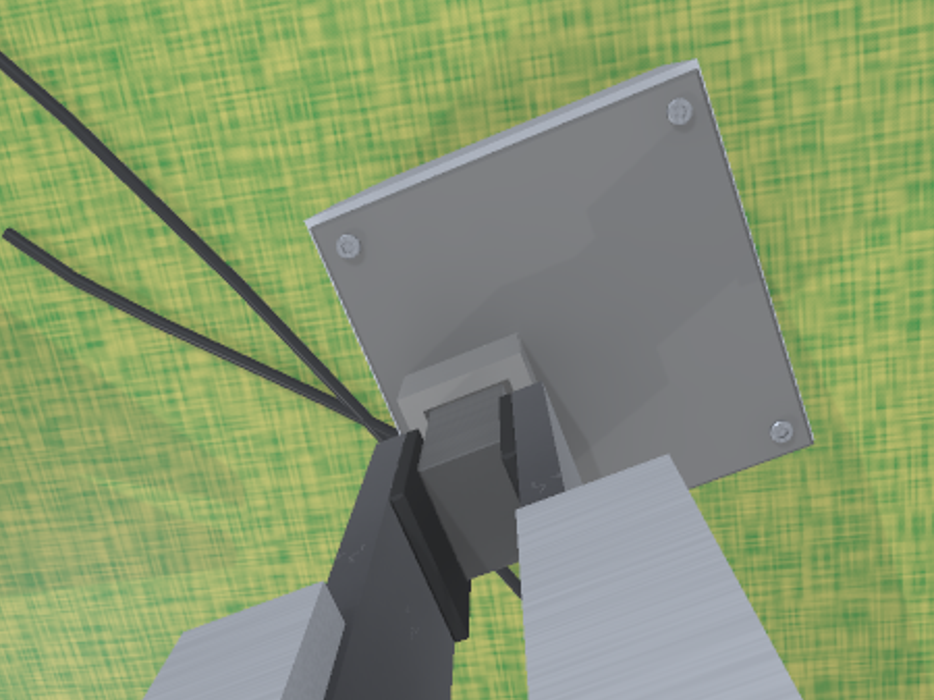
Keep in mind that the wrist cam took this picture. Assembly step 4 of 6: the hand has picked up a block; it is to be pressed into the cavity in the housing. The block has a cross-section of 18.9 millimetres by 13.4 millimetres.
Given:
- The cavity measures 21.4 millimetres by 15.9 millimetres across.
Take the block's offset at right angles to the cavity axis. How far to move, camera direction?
0.8 mm away from the camera.
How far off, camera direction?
0.8 mm too close to the camera.
